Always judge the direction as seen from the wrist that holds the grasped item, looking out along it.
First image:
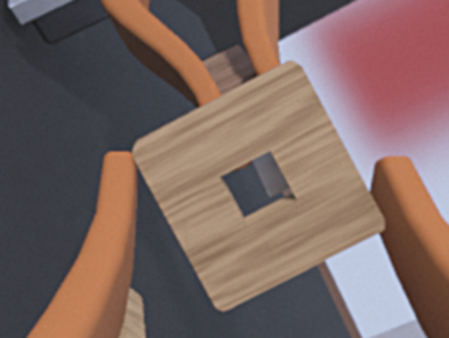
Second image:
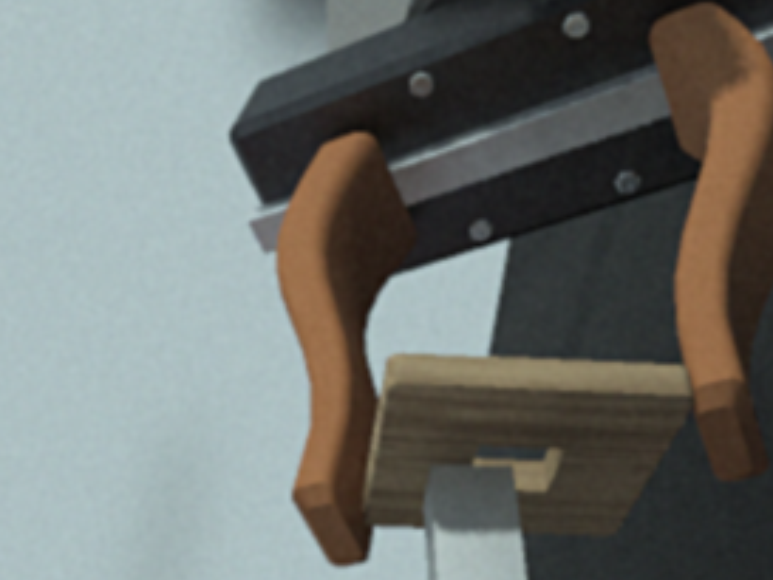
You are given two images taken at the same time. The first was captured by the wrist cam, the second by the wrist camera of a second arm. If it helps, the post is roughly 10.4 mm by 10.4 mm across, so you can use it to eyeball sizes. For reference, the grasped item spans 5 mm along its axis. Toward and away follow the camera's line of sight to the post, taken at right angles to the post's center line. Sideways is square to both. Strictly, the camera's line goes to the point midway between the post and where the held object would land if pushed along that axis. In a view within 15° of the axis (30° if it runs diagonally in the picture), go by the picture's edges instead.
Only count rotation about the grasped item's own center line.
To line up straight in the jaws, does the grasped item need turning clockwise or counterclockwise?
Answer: Clockwise
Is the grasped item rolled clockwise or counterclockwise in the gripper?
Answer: Counterclockwise
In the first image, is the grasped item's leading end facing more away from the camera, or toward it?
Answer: Away
